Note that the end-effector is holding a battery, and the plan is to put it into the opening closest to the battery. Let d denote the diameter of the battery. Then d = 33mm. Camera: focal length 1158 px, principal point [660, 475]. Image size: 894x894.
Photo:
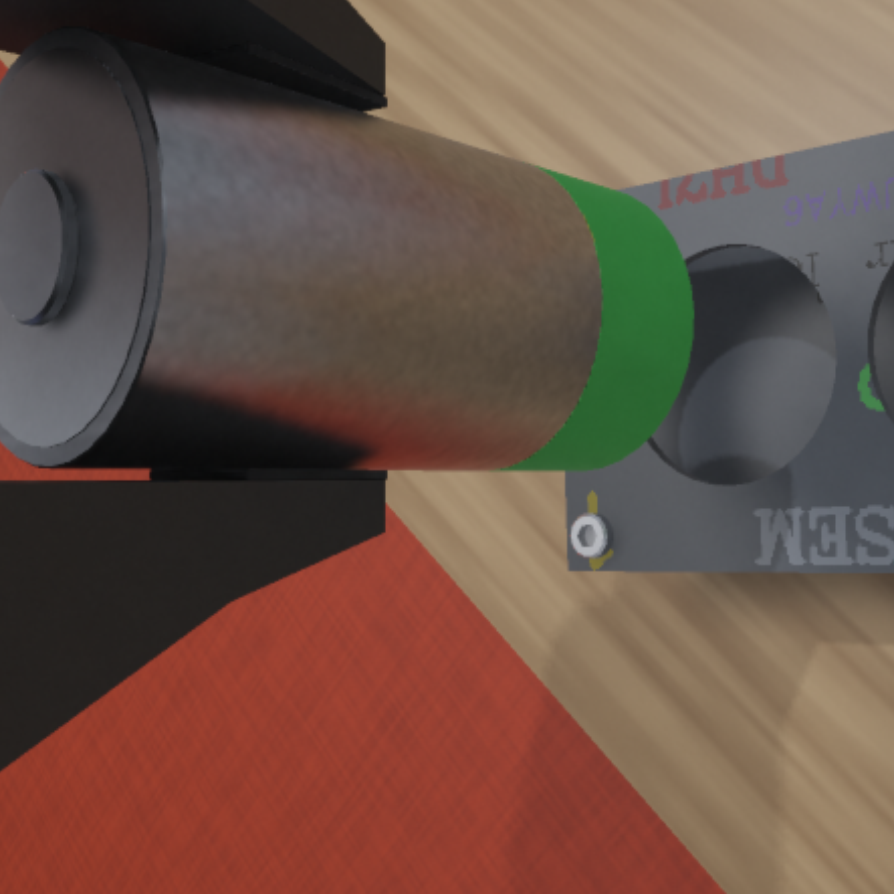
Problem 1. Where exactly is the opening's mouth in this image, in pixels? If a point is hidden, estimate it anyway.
[725, 365]

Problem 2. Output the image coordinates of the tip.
[581, 330]

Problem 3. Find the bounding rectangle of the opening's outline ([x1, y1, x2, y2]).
[626, 244, 835, 485]

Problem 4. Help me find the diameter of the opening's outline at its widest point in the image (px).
242 px

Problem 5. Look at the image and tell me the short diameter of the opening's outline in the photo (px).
207 px

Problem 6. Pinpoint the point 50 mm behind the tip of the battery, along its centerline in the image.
[181, 270]

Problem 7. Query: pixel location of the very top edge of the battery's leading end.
[602, 188]

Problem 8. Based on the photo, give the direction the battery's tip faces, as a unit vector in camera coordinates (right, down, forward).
[0.61, 0.00, 0.80]

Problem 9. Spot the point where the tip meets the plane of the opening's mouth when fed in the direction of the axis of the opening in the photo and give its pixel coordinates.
[729, 356]

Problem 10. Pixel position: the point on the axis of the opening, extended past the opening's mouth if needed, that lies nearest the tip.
[577, 341]

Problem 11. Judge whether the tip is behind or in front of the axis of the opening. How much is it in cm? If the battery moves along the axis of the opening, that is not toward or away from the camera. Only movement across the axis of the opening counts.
in front, 0.04 cm

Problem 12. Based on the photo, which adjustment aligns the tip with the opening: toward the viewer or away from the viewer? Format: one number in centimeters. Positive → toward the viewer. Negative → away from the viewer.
-0.04

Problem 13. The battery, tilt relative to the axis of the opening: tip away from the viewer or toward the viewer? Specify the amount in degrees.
toward, 4°

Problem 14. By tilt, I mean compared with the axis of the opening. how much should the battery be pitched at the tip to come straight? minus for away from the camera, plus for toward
-4°
